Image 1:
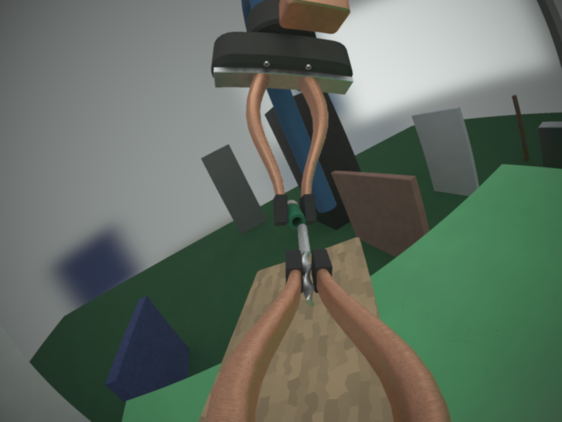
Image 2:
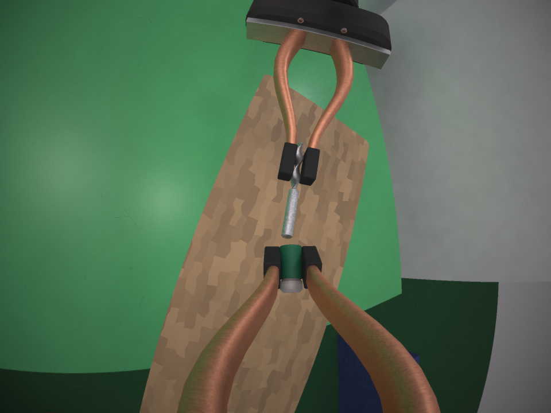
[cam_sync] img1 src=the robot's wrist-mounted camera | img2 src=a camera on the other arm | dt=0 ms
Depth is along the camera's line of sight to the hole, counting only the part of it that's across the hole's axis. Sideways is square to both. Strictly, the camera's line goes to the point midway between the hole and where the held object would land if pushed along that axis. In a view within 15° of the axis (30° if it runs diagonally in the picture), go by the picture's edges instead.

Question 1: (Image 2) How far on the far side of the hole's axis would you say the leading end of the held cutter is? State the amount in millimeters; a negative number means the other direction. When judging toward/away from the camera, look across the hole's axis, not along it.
+1
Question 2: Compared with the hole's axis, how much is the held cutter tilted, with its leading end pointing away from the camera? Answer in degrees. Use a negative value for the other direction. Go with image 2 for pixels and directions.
-3
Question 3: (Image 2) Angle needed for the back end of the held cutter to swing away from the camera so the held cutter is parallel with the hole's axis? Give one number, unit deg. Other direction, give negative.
-3
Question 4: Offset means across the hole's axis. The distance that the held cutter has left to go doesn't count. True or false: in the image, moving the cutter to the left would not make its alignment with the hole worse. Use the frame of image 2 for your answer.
False
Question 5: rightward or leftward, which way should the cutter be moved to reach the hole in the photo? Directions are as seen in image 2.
rightward
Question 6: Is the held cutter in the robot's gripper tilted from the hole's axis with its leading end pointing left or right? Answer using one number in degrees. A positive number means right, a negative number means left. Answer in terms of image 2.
-10
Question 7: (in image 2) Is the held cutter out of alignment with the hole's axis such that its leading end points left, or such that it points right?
left
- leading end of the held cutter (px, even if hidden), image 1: [302, 227]
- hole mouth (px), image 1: [297, 222]
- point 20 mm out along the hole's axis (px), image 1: [304, 238]
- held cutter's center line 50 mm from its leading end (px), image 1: [308, 282]
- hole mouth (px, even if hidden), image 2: [290, 246]
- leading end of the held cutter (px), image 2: [286, 237]
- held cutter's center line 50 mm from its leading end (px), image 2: [298, 160]
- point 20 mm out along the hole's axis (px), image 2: [289, 211]
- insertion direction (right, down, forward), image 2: [0.00, 0.92, -0.38]
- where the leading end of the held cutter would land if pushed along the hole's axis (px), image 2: [286, 247]
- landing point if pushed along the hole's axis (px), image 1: [300, 223]
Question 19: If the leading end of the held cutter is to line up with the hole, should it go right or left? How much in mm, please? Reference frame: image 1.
left, 1 mm
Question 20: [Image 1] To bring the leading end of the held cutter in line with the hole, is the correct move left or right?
left
